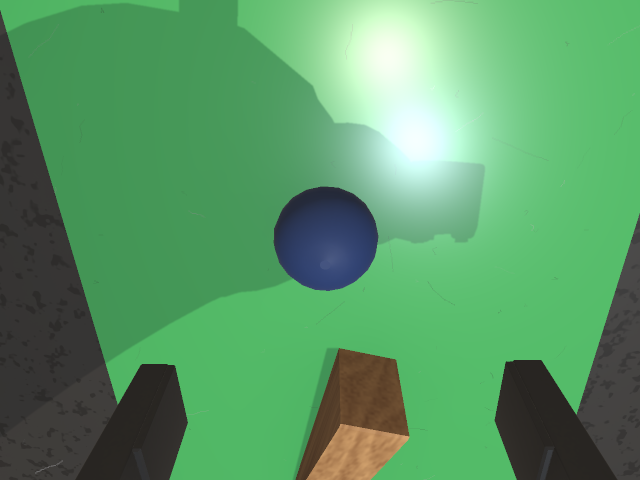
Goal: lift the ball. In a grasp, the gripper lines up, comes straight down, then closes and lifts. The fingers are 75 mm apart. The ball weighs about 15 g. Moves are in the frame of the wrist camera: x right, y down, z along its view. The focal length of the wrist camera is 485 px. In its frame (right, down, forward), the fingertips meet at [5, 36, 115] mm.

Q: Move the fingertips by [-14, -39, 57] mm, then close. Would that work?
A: Yes

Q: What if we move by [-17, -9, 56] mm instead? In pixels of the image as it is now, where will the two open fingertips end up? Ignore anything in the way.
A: [180, 317] and [391, 314]

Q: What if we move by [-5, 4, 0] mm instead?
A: [163, 412] and [479, 409]

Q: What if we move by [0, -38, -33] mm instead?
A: [127, 233] and [573, 224]

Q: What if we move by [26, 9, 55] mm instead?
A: [299, 371] and [514, 369]
